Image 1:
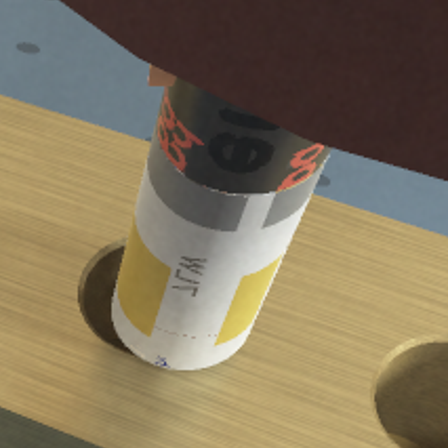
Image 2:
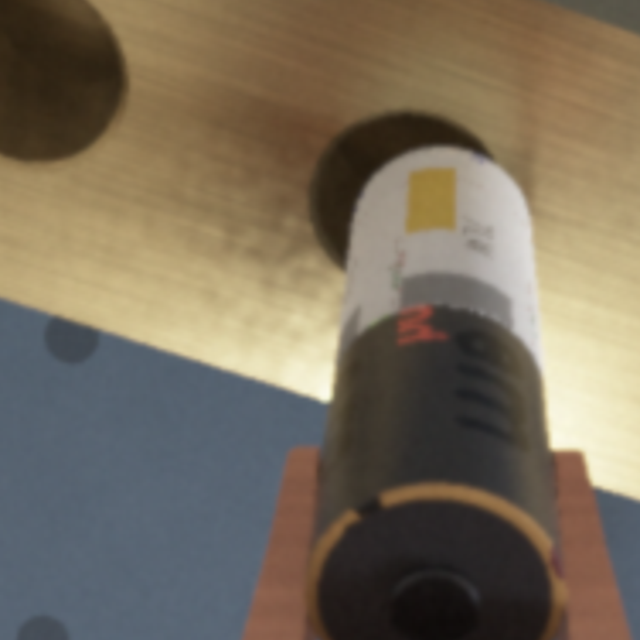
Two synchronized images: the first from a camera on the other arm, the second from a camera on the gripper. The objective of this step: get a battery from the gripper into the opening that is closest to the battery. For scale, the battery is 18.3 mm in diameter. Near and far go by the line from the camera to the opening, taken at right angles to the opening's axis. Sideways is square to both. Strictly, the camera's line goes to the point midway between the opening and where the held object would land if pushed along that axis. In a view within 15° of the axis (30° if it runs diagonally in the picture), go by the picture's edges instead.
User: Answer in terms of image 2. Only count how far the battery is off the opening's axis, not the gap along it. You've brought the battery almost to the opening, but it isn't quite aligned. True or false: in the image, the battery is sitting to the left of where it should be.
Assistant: False
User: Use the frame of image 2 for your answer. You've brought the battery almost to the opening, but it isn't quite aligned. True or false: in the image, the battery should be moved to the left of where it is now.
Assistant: True
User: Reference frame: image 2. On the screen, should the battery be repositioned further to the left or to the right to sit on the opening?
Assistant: It should be repositioned further to the left.
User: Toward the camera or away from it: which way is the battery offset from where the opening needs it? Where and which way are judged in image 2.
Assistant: Away
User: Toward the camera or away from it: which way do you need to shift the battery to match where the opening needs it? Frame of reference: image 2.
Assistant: Toward
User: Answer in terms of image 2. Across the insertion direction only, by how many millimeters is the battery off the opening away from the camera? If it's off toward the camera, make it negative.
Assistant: +2.8 mm
